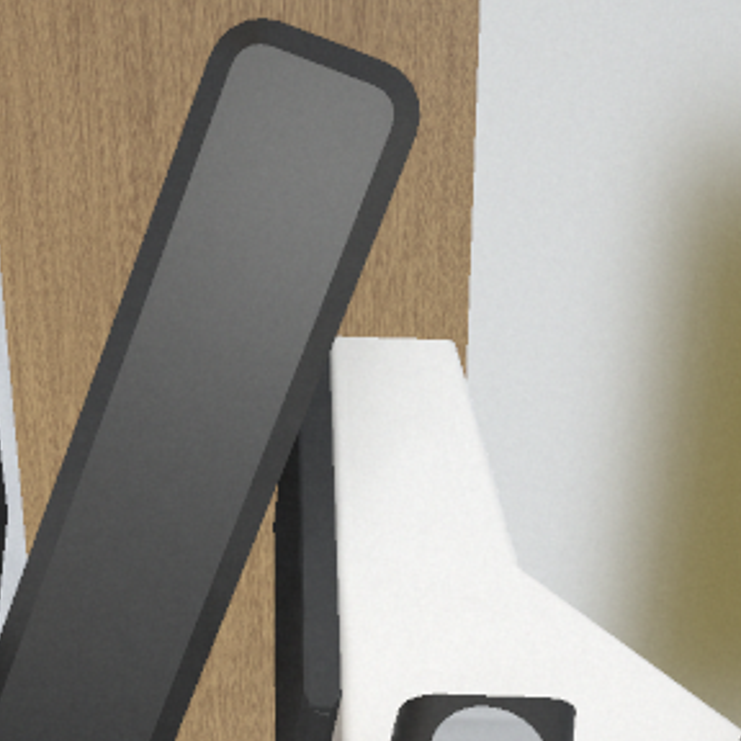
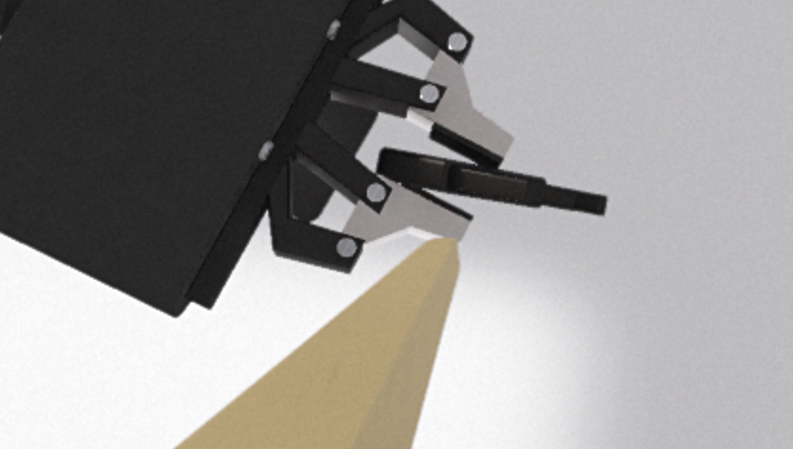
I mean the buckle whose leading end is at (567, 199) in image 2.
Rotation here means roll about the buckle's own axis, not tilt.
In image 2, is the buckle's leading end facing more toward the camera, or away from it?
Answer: Toward
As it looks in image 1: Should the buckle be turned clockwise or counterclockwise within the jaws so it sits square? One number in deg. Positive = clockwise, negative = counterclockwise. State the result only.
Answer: -19
